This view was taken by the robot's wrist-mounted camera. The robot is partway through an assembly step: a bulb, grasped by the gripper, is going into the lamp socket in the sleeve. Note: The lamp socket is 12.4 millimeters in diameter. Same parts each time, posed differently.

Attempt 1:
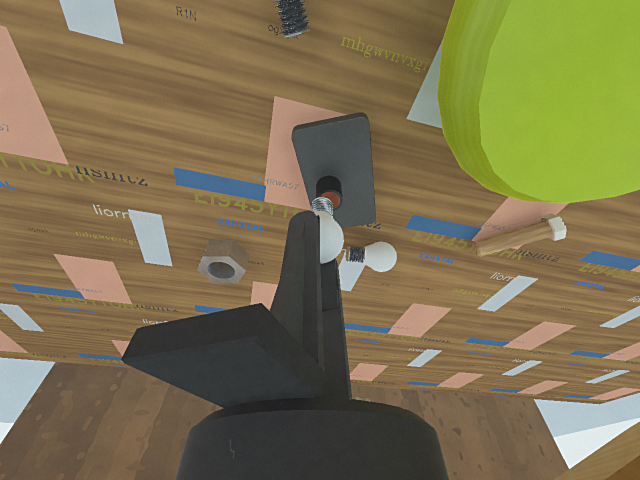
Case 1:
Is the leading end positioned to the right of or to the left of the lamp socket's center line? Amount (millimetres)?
Left, 4 mm
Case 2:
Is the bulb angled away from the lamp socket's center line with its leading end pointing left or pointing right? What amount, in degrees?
Right, 3°

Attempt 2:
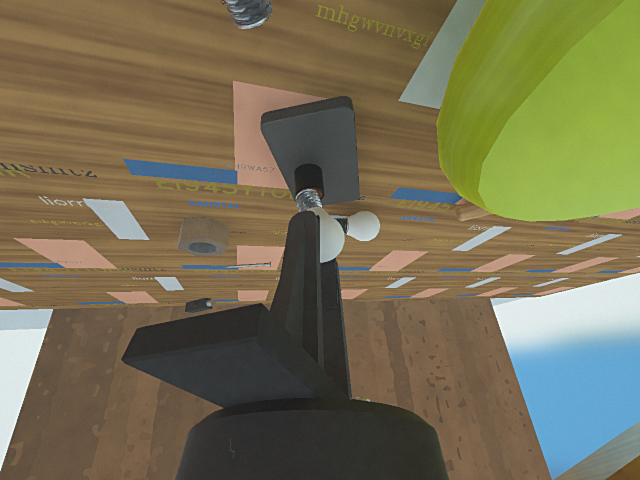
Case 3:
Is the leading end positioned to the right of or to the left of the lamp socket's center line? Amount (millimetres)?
Left, 2 mm
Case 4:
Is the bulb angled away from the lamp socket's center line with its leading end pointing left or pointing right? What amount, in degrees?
Left, 11°

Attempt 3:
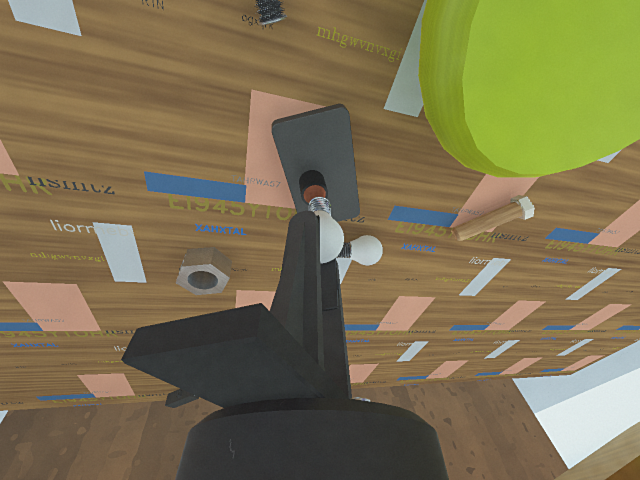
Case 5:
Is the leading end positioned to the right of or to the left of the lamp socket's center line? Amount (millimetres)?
Right, 1 mm
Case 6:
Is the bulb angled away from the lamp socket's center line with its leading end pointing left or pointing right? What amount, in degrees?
Right, 8°

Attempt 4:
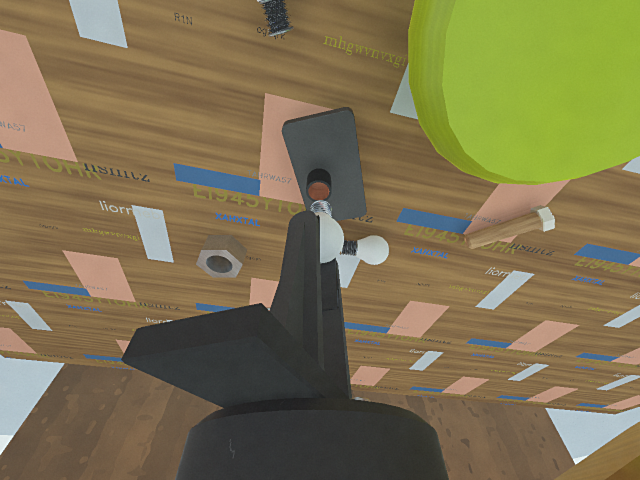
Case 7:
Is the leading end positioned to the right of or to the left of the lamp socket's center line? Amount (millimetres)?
Right, 1 mm
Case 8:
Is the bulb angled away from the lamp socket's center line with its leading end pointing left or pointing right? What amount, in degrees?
Right, 1°

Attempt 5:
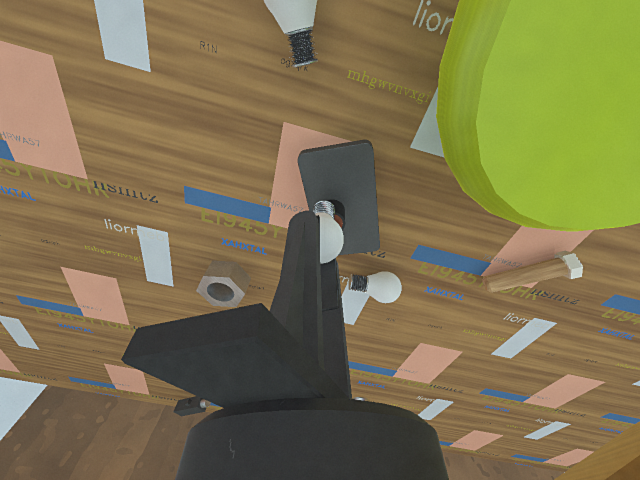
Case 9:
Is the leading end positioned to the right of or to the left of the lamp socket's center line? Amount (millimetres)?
Left, 5 mm
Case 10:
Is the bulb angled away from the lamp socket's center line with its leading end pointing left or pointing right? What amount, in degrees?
Right, 2°

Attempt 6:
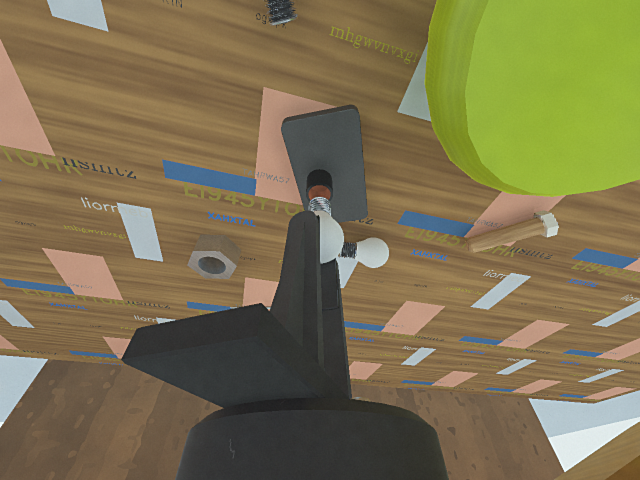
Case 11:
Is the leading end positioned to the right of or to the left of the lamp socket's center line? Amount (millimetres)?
0 mm
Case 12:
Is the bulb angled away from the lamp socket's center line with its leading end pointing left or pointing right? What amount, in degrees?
0°

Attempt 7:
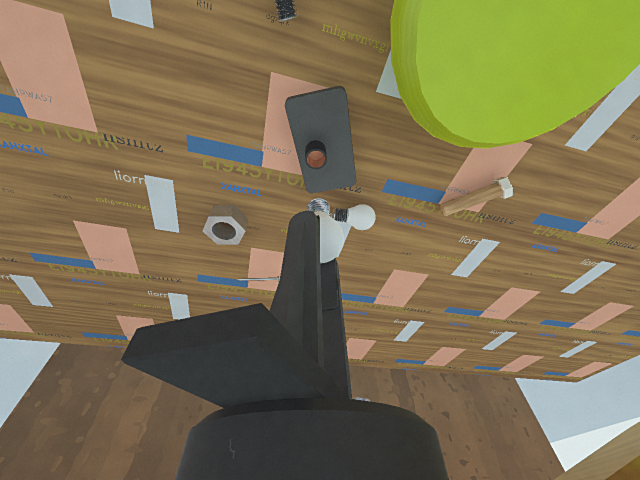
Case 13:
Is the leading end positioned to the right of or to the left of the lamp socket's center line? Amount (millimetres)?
0 mm
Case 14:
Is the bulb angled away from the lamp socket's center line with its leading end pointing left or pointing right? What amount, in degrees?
0°
